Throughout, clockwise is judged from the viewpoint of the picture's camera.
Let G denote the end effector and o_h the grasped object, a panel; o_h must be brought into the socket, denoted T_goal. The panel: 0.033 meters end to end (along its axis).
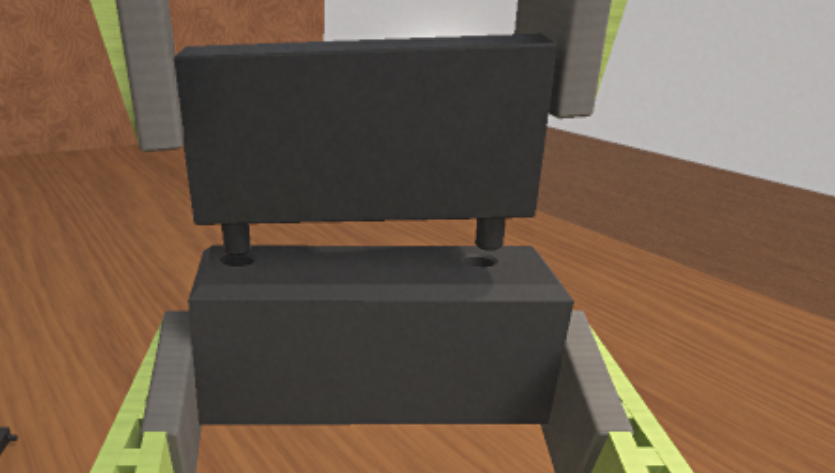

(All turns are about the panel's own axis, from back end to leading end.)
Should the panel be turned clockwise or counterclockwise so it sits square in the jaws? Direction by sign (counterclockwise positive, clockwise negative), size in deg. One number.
11
